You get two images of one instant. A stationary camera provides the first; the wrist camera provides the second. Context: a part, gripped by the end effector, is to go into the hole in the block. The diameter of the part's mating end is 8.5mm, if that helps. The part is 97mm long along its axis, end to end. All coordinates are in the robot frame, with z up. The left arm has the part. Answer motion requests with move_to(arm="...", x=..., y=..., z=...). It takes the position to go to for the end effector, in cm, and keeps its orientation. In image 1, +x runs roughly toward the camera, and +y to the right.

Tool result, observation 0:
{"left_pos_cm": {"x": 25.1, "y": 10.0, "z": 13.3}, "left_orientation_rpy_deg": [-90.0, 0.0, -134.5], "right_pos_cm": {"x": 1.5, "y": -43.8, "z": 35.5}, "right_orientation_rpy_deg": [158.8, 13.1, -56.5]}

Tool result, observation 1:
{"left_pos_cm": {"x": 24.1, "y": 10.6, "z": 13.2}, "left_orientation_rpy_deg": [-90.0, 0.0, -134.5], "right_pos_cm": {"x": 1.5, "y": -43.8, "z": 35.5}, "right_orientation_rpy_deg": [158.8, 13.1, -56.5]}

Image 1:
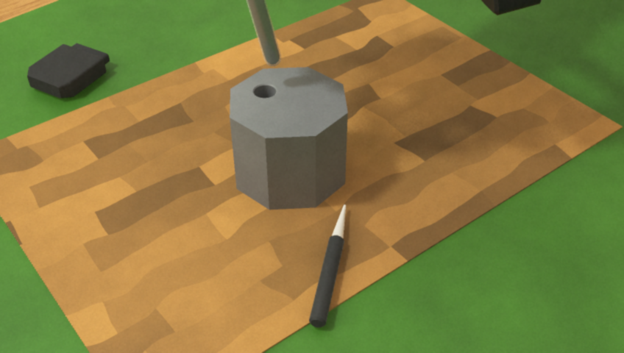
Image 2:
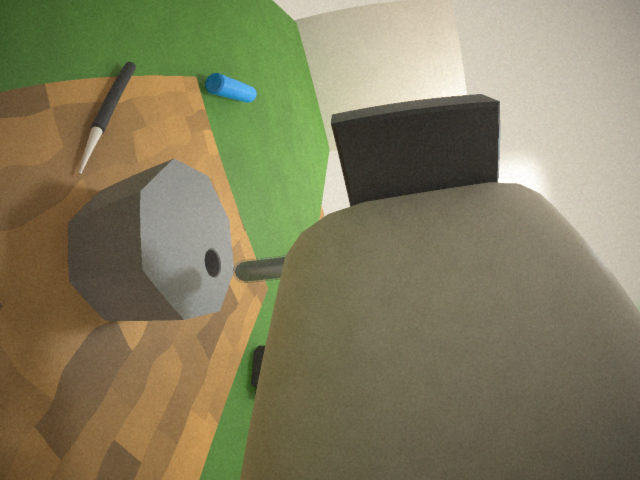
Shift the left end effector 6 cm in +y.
move_to(arm="left", x=24.1, y=16.6, z=13.2)
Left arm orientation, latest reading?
[-90.0, 0.0, -134.5]
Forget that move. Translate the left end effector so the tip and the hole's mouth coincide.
move_to(arm="left", x=24.6, y=10.1, z=12.0)
